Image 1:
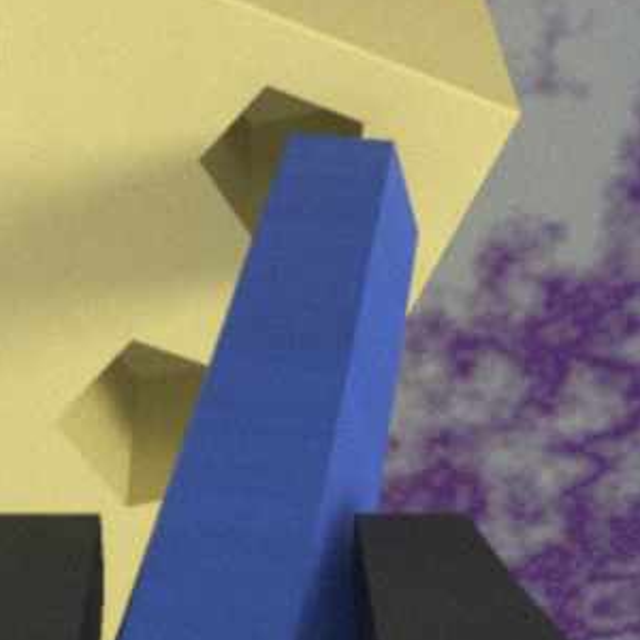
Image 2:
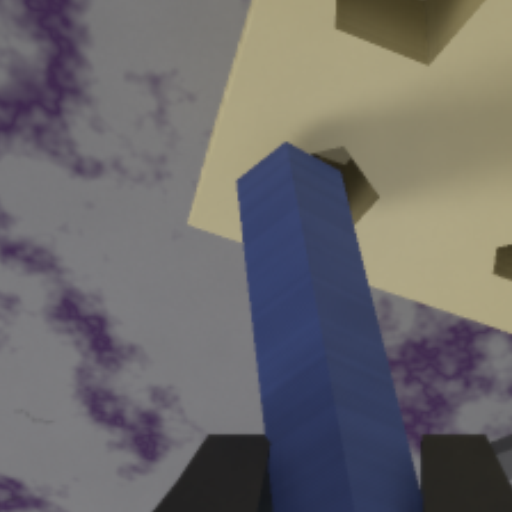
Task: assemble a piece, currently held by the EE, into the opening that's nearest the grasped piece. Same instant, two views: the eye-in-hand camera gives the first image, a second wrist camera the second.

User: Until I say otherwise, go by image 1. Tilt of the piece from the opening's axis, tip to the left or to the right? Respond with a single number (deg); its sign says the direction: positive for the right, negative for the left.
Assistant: 9
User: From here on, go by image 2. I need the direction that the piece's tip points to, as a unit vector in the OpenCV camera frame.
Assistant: [-0.17, -0.70, 0.69]
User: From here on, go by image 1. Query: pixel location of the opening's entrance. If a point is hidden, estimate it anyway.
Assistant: (286, 166)
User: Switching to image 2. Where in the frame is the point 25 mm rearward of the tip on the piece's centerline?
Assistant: (308, 293)
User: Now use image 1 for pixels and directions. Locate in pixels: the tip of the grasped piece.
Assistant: (340, 198)
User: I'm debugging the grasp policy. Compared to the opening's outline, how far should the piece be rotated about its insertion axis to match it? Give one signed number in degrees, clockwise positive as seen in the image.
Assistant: 22°
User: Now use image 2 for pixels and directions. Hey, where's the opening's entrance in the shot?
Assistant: (324, 194)
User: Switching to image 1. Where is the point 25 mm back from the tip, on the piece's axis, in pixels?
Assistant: (304, 338)
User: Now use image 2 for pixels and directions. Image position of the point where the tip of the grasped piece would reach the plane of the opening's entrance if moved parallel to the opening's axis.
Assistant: (290, 181)
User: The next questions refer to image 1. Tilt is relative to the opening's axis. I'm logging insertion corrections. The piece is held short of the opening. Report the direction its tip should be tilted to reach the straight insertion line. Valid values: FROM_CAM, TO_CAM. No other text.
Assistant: TO_CAM
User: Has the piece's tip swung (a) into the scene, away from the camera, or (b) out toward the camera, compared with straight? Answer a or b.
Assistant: a
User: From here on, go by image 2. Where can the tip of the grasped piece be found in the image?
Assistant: (289, 188)
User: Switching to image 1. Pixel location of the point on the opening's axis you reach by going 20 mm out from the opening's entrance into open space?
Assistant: (291, 281)
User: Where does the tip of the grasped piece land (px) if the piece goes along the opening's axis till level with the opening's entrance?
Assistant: (338, 187)
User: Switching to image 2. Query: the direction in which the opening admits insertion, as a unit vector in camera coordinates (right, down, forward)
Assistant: [-0.01, -0.68, 0.73]
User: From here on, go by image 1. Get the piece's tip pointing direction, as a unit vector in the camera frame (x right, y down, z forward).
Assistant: [0.17, -0.58, 0.80]
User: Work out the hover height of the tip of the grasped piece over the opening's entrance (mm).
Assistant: 2
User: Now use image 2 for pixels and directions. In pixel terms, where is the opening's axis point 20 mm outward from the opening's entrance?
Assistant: (318, 270)
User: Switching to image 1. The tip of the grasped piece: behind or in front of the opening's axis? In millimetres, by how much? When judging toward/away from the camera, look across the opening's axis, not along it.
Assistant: 3 mm behind
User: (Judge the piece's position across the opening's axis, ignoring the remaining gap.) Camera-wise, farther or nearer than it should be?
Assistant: Farther
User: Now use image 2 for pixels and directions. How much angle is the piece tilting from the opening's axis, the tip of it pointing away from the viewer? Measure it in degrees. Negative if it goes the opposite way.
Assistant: -1
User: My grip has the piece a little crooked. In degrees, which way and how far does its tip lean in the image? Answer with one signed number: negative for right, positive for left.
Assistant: 9°
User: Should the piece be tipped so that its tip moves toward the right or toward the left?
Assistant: Its tip should move toward the right.
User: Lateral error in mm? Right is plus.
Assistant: -5 mm
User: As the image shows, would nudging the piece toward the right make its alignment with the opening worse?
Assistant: No
